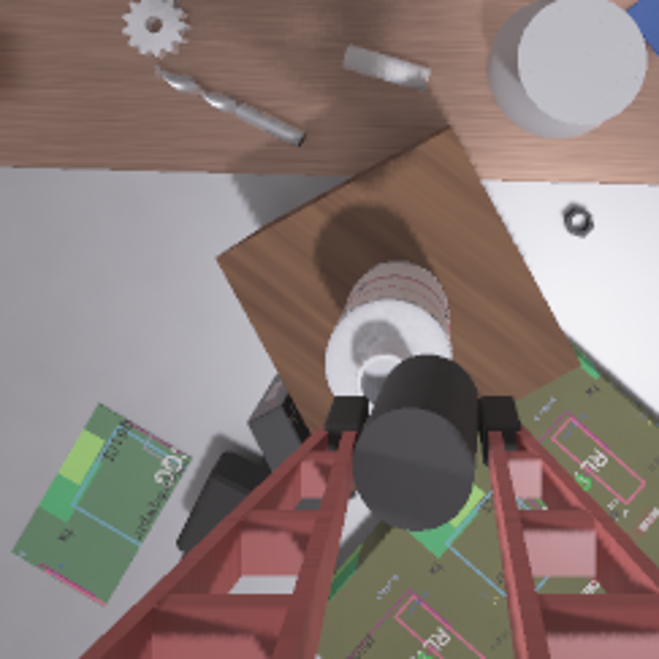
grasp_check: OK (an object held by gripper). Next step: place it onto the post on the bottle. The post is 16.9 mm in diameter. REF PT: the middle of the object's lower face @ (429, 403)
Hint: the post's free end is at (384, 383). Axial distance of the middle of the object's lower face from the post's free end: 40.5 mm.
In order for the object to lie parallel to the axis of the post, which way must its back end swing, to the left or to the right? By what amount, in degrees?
6° right

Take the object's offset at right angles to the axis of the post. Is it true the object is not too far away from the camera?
Yes

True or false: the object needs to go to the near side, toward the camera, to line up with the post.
False

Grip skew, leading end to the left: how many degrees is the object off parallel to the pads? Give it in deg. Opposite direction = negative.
-6

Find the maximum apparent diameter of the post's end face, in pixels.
59

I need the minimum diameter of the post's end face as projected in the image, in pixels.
58

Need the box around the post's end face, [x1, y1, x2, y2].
[355, 354, 413, 412]

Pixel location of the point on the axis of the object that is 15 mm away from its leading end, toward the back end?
(421, 437)

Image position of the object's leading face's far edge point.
(424, 453)

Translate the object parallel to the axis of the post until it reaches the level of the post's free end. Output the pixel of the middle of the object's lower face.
(431, 340)

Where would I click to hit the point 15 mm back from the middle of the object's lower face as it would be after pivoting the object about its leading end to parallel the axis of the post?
(428, 437)

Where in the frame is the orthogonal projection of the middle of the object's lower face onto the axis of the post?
(370, 458)
